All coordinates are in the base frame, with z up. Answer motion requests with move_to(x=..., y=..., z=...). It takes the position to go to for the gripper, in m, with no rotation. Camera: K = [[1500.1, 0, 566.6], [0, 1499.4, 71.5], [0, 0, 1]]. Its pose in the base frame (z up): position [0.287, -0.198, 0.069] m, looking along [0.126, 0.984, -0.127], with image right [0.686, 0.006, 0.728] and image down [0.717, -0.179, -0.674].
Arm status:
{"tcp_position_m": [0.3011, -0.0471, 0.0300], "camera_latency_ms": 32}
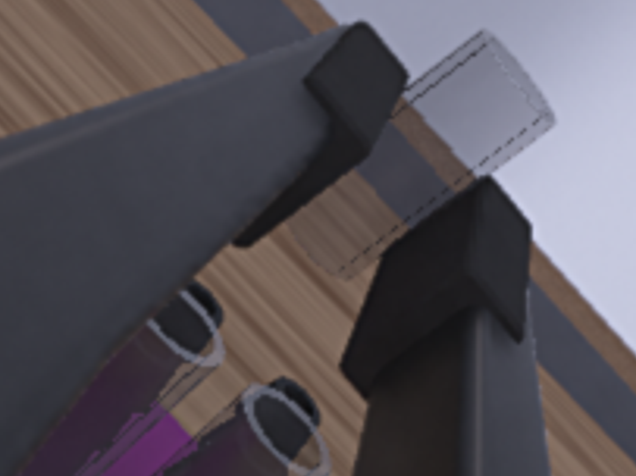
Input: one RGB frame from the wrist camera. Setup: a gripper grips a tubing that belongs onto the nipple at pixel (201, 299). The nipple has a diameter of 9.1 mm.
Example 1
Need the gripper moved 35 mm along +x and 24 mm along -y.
move_to(x=0.3361, y=-0.0711, z=0.0300)

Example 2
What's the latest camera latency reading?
32 ms

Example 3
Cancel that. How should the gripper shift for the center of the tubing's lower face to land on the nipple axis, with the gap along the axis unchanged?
move_to(x=0.2989, y=-0.0362, z=0.0300)
